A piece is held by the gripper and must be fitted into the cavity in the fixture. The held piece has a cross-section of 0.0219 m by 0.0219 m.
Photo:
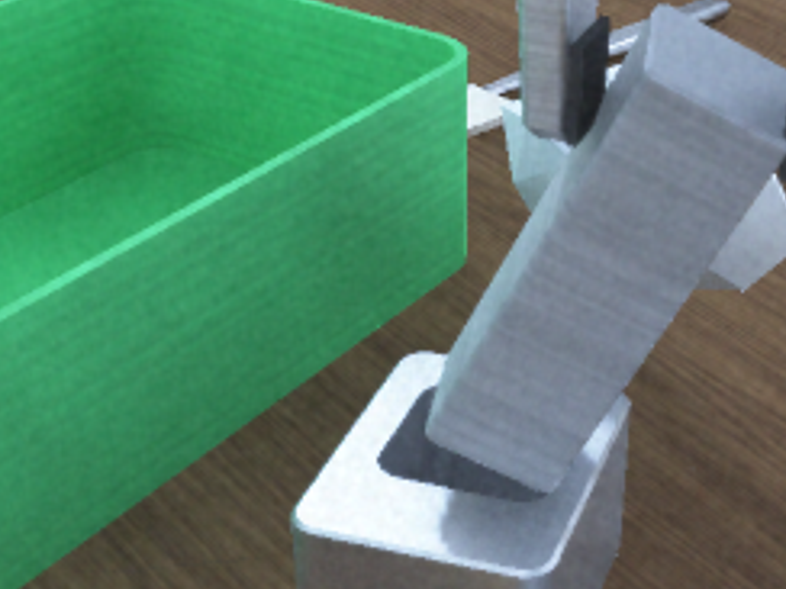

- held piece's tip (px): x=497, y=425
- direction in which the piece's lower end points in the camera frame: [-0.48, 0.66, 0.57]
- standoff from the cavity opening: 5.5 mm
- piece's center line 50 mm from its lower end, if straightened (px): x=503, y=129
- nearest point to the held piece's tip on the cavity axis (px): x=484, y=411
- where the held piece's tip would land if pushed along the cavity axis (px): x=496, y=454

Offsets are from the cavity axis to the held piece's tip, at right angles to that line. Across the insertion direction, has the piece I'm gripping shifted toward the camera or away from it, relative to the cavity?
It has shifted toward the camera.

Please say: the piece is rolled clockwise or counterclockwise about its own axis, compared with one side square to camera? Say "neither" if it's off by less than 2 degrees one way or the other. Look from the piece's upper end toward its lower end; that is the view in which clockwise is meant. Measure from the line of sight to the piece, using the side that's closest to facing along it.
counterclockwise

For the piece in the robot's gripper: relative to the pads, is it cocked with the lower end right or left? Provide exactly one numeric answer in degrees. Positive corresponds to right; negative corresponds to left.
-26

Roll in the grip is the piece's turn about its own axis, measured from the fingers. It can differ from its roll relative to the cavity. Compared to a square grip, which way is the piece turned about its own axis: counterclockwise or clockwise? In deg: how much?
counterclockwise, 10 degrees

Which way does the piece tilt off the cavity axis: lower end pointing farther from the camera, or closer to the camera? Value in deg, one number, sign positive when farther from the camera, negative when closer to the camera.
+8

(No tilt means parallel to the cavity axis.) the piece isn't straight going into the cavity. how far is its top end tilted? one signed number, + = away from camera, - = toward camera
-8°

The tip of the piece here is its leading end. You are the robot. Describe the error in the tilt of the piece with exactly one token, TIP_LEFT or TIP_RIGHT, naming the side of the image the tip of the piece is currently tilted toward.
TIP_LEFT

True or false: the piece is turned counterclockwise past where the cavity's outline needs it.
True
